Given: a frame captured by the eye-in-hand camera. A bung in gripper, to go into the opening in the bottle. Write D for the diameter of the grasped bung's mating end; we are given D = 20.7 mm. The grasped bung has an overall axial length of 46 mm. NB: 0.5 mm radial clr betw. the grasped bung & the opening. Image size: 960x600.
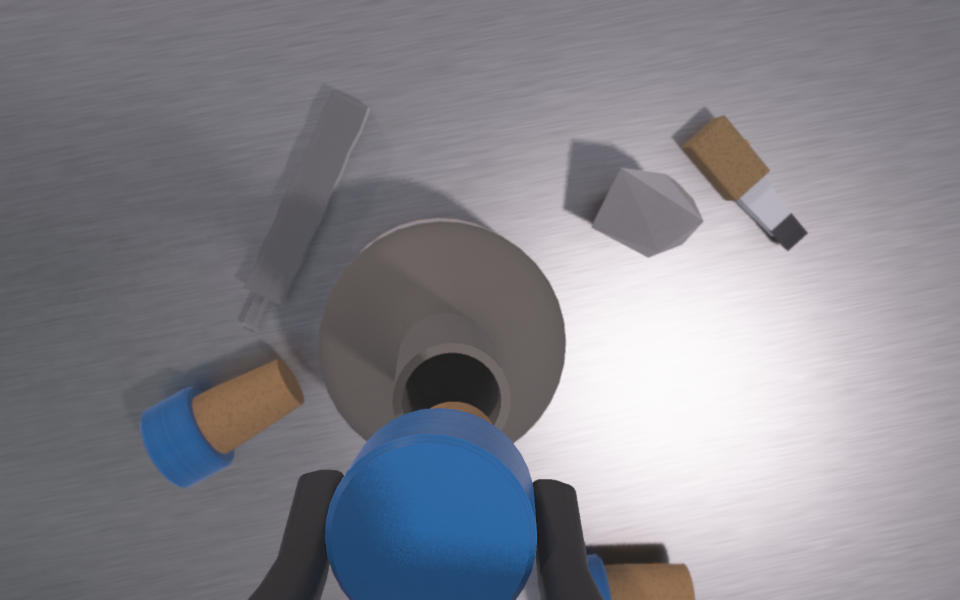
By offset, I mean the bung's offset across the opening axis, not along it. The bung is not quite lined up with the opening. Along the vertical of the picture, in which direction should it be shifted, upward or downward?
Upward
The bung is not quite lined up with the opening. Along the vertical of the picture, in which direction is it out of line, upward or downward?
Downward
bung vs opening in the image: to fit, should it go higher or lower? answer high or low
high
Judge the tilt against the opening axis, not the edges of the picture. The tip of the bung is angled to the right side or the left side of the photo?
It is angled to the right side.
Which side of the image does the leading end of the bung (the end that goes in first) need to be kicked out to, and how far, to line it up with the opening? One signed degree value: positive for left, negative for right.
6.4°
